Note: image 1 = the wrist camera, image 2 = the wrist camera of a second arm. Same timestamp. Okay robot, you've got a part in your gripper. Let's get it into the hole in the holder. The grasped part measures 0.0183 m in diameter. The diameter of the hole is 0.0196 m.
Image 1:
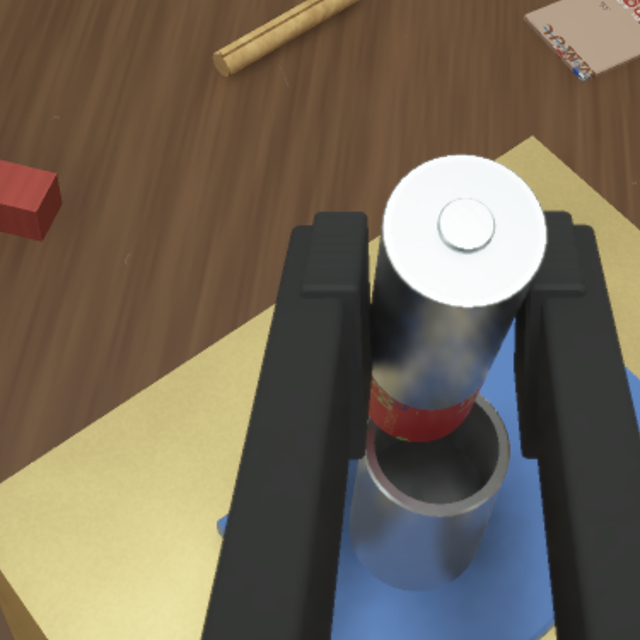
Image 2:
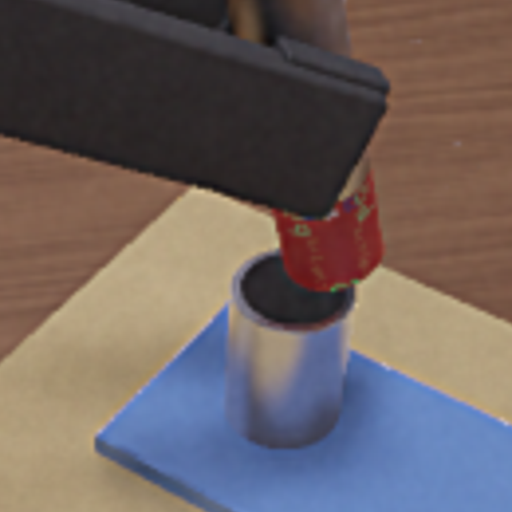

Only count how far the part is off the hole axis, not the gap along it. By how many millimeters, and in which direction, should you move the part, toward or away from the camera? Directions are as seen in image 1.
7.4 mm toward the camera

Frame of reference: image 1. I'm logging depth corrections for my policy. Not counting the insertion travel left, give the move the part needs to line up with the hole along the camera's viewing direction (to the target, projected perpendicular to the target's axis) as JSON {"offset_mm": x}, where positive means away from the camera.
{"offset_mm": -7.4}

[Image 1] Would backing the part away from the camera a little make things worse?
Yes

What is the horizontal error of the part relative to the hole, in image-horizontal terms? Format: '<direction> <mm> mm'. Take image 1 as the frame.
left 5.1 mm

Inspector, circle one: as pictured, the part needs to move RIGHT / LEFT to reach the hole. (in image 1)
Right

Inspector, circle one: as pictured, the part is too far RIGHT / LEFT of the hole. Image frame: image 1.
Left

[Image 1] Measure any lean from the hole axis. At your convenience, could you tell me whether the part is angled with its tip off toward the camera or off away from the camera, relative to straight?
Away

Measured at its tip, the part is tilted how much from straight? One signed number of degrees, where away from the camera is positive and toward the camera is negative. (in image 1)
+14°
